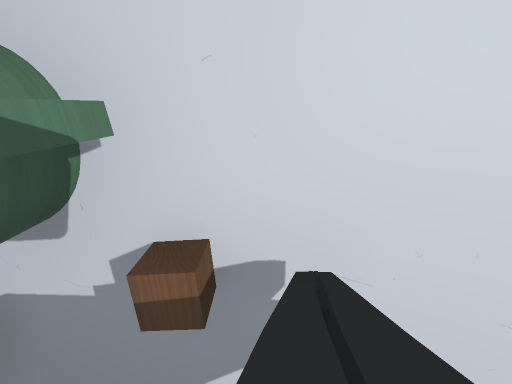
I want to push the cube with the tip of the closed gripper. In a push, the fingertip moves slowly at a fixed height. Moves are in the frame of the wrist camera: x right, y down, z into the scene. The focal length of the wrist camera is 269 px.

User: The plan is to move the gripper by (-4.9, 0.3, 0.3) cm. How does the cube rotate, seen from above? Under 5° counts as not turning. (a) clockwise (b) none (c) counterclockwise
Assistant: b
